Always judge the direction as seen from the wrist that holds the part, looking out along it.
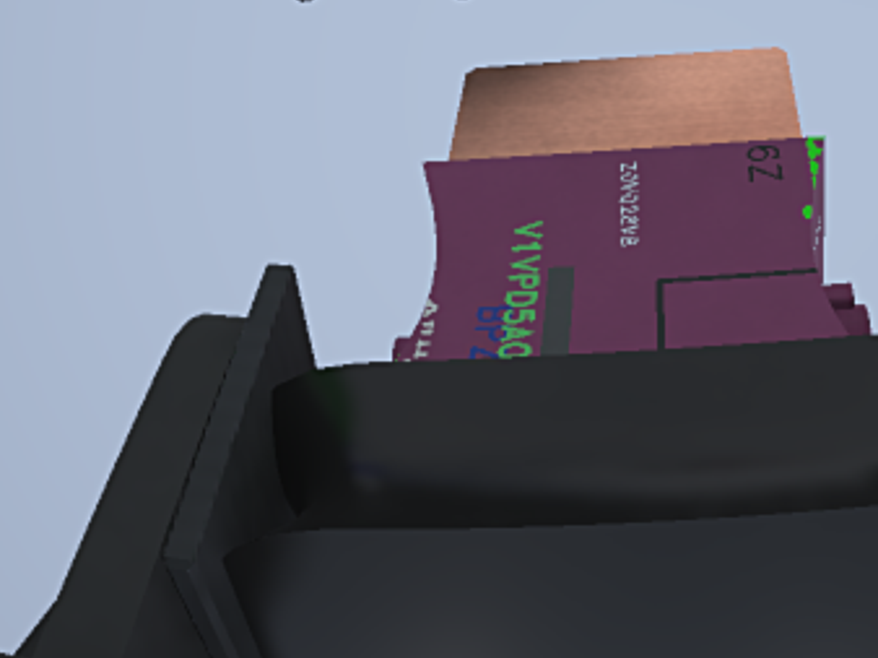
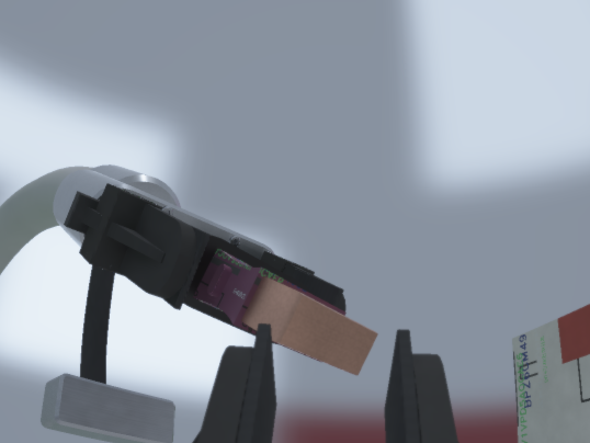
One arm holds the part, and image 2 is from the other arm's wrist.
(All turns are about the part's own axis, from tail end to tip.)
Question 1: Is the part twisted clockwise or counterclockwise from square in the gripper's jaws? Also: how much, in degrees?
counterclockwise, 5.8°
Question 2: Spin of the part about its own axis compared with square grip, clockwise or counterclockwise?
counterclockwise
